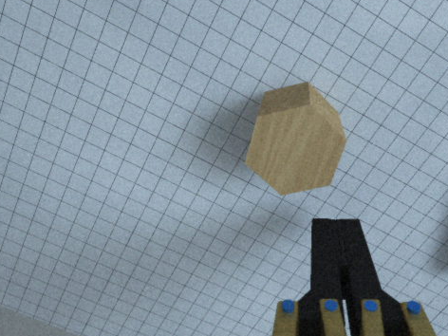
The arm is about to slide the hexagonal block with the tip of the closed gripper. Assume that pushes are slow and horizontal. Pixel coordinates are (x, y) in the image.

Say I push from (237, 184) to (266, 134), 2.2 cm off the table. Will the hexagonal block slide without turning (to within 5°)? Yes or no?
No
